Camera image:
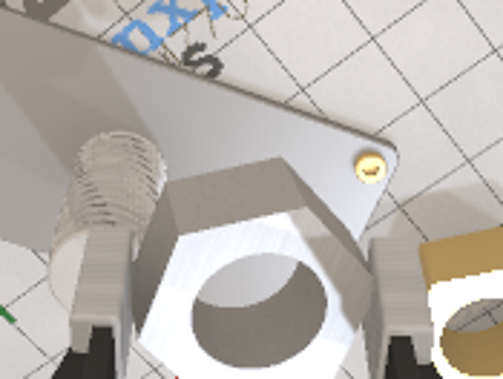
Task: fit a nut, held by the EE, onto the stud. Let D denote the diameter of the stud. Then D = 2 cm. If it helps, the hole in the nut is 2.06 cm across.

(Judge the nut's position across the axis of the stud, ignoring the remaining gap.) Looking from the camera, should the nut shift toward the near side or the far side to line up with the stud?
Far side
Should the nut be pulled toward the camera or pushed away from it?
pushed
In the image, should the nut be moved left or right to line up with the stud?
Left
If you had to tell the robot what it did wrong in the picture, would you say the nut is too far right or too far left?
I'd say it's too far right.
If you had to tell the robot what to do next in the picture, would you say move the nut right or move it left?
I'd say move it left.
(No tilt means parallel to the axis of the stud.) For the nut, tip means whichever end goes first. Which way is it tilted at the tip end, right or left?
left
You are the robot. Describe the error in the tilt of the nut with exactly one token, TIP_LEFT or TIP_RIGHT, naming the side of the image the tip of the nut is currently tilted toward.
TIP_LEFT
